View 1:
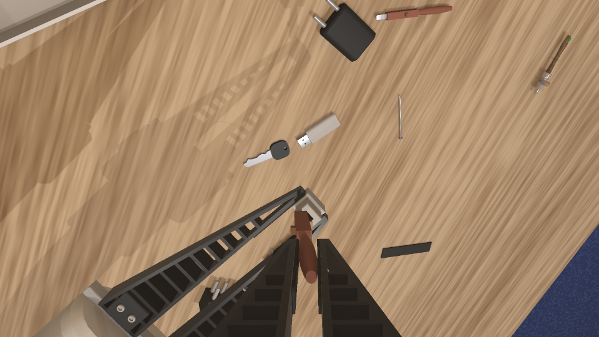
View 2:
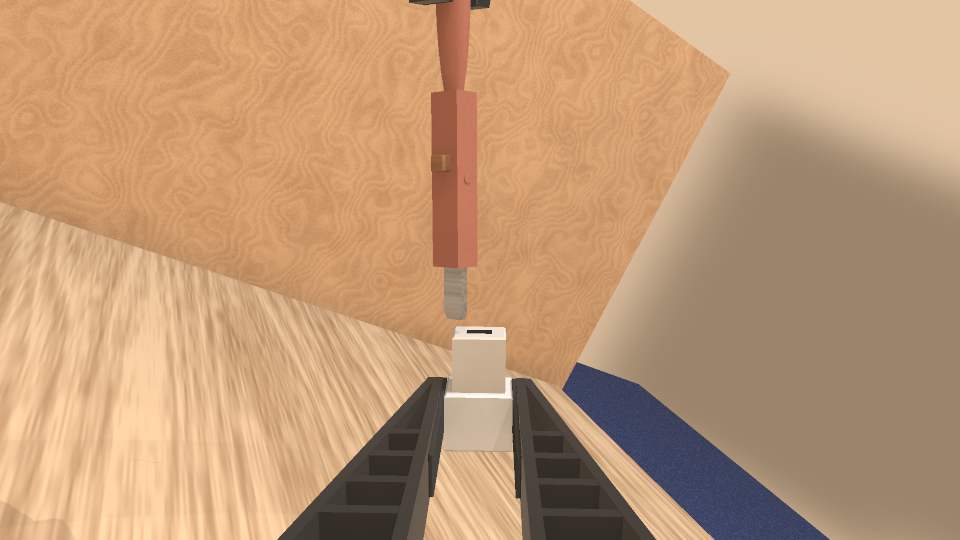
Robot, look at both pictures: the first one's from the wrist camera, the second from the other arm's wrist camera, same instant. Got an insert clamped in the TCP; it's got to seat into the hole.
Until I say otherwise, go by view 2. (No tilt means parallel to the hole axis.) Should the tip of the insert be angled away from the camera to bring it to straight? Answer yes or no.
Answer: yes

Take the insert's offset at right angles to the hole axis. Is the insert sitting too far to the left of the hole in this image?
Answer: Yes

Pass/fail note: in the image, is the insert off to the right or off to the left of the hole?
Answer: Off to the left

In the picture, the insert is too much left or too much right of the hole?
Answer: Too much left

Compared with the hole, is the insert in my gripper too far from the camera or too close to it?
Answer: It's too close to the camera.

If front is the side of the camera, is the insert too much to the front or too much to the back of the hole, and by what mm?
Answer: Too much to the front, 1.0 mm.
